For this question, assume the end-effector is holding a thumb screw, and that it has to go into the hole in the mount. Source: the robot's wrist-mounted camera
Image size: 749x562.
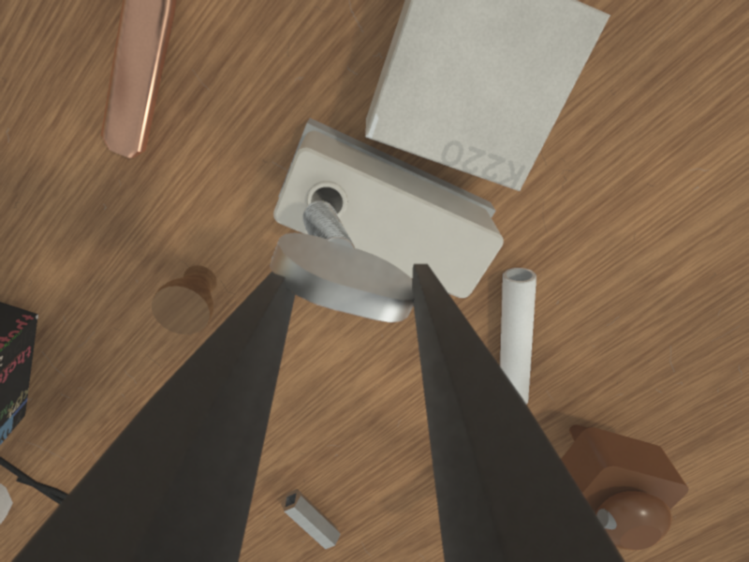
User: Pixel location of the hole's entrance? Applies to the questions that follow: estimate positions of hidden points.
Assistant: (327, 202)

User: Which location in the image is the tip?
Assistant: (319, 216)

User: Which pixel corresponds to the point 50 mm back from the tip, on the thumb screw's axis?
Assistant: (358, 302)

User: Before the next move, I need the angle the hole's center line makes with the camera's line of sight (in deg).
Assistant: 20.4 deg

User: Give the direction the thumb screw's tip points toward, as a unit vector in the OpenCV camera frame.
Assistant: [-0.25, -0.47, 0.84]

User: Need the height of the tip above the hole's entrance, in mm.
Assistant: 12.6 mm

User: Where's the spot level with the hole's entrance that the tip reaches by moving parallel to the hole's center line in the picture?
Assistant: (322, 201)

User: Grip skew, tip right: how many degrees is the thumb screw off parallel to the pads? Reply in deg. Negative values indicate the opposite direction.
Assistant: -14.5

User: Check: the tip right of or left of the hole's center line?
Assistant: left

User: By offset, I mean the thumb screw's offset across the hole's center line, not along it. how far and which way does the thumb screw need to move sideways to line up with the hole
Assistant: 1.4 mm right

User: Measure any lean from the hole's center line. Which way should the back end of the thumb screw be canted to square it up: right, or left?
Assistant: It should be canted left.

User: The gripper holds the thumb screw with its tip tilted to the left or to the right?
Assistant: The tip is tilted to the left.

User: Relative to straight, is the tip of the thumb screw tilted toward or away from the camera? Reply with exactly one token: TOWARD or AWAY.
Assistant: AWAY

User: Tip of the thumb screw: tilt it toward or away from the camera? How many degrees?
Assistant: Toward, 3.9°
